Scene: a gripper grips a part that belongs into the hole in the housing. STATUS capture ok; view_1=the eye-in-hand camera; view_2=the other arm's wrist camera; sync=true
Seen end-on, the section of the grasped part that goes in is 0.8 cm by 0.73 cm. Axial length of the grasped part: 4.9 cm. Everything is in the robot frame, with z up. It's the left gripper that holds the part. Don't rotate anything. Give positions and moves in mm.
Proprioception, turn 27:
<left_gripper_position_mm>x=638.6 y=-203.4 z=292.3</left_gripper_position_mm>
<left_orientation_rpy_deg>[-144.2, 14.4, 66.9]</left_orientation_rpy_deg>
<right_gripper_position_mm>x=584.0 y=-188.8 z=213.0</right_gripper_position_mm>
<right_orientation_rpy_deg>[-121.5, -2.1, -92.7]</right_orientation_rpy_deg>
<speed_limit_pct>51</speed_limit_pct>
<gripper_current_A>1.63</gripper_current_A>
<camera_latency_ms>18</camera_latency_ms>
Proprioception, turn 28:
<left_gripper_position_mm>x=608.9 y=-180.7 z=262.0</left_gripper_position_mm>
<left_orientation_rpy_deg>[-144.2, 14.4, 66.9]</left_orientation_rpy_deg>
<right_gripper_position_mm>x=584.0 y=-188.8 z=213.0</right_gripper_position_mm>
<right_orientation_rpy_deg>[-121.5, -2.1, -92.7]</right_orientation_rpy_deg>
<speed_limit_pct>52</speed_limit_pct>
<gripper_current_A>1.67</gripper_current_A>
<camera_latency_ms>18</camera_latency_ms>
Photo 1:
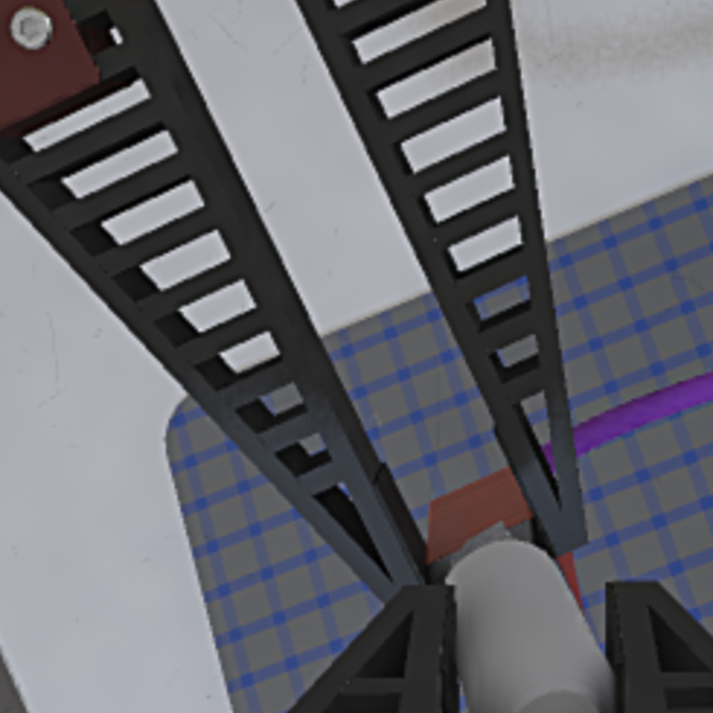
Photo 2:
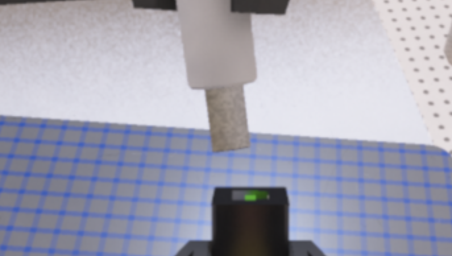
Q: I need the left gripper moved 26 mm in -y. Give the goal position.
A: x=608.9 y=-206.7 z=262.0
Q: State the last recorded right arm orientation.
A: [-121.5, -2.1, -92.7]
